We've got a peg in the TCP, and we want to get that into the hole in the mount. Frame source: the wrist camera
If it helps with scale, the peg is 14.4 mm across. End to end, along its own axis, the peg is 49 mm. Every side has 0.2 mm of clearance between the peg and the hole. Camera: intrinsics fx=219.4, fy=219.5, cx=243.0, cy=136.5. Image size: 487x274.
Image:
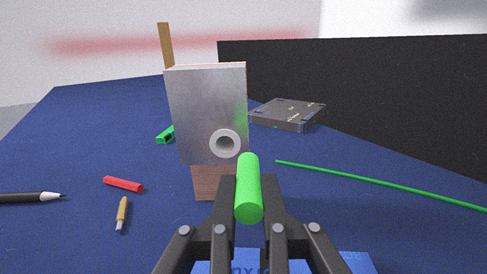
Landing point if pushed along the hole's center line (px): (248, 144)
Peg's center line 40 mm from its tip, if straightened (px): (248, 200)

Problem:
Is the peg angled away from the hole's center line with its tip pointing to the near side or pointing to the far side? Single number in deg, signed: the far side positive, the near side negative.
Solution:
0
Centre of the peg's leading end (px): (248, 161)
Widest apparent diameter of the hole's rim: 19 px
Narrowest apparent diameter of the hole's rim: 17 px

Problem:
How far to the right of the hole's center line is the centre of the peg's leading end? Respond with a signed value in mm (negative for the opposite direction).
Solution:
+18

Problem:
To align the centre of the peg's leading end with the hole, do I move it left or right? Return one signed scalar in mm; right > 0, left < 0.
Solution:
-18
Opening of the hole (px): (225, 144)
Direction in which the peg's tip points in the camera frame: [0.01, -0.42, 0.91]
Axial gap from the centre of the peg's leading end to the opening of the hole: 25 mm
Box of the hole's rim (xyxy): [215, 135, 234, 152]
